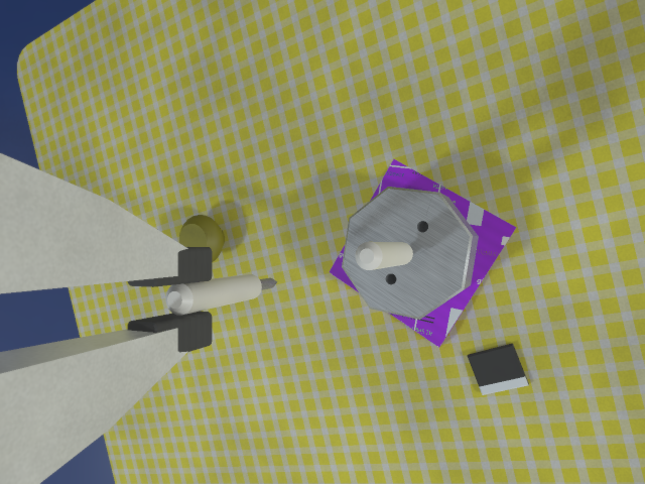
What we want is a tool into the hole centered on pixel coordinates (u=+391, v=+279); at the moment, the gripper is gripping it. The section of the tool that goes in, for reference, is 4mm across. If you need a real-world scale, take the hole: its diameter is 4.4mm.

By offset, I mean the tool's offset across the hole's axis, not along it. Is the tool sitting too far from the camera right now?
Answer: Yes
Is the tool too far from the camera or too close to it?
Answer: Too far from the camera, by 38.5 mm.
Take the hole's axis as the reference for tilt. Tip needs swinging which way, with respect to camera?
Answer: Toward the camera.
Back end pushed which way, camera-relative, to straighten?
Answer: Away from the camera.
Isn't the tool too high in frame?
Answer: Yes
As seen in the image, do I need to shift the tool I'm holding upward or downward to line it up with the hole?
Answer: downward
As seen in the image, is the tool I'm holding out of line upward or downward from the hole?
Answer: upward
